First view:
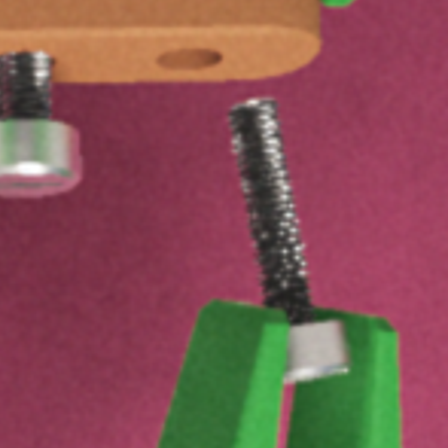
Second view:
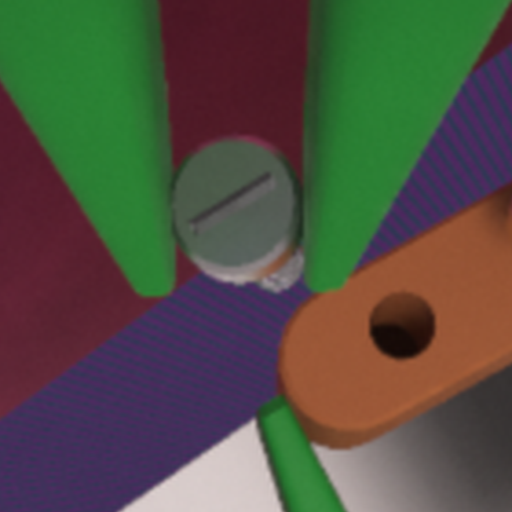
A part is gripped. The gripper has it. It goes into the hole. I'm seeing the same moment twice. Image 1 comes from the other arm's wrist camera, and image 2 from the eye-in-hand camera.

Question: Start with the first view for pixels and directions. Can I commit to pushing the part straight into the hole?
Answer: No. Swing the part's back end 8° left and 2° towards the camera, pivoting on its tip. Shift the part 6.5 mm left and 12.9 mm towards the camera. Then guide it straight in.

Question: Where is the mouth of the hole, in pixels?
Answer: (189, 59)

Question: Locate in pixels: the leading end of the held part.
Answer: (251, 105)

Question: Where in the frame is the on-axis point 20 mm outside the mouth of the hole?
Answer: (195, 249)

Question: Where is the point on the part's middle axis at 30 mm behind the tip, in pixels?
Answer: (299, 368)

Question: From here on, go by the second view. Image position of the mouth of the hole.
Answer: (402, 325)

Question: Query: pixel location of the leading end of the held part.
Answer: (276, 261)

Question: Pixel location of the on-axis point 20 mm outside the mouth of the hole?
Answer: (423, 286)

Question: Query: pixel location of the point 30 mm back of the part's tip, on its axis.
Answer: (234, 206)

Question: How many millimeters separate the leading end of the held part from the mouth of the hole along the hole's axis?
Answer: 1.4 mm

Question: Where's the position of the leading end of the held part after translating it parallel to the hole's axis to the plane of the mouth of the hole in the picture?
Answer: (276, 264)

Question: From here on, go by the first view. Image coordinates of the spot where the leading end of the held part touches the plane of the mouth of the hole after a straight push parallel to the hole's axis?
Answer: (251, 93)
